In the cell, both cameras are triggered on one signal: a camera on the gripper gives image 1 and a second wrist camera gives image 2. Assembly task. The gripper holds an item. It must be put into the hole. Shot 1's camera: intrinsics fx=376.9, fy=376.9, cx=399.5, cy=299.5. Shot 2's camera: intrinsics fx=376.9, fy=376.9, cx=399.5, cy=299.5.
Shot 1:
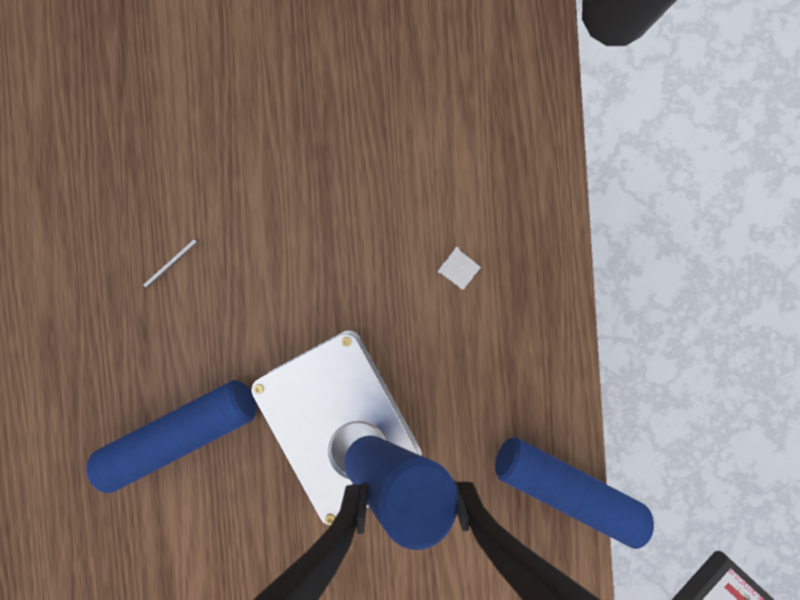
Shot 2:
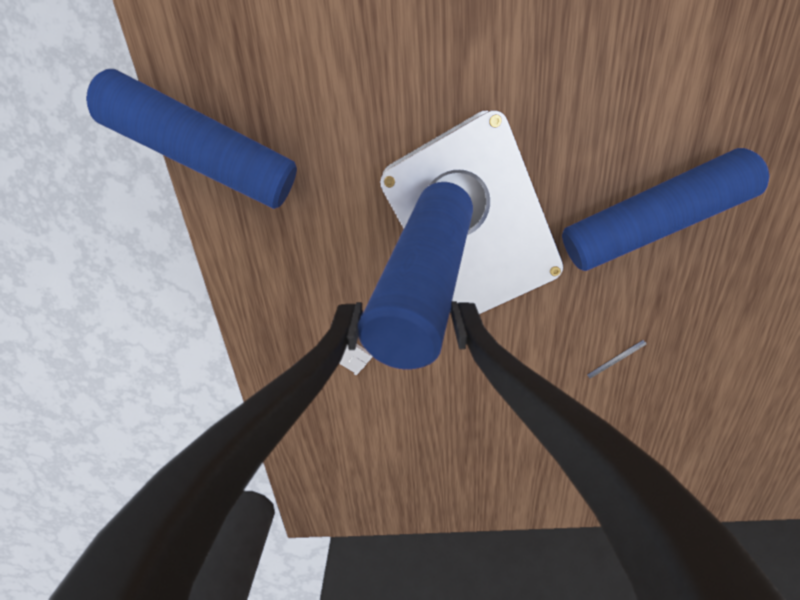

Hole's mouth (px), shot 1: (357, 450)
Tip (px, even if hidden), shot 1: (368, 460)
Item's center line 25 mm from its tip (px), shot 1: (377, 468)
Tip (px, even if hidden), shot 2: (445, 206)
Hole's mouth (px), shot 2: (456, 205)
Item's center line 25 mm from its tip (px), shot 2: (436, 231)
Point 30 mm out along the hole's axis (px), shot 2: (464, 218)
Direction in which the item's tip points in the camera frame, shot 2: [0.25, -0.63, 0.73]
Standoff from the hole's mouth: 10.9 mm
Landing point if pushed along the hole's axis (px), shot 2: (443, 202)
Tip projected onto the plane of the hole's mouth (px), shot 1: (369, 453)
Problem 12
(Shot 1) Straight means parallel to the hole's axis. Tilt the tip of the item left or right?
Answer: Right
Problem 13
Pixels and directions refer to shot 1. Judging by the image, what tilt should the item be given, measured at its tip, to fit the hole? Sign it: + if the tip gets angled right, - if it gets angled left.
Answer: 11.1°
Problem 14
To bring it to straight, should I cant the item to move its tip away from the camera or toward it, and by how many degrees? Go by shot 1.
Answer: Tip toward the camera, 17.3°
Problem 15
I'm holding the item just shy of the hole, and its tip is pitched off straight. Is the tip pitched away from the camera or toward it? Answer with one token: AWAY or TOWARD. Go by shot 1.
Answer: AWAY
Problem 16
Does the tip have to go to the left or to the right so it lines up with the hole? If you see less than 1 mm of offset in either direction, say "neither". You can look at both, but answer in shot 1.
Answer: Left
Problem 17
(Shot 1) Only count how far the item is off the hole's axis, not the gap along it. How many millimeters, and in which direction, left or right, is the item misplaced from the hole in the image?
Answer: 7.2 mm, right
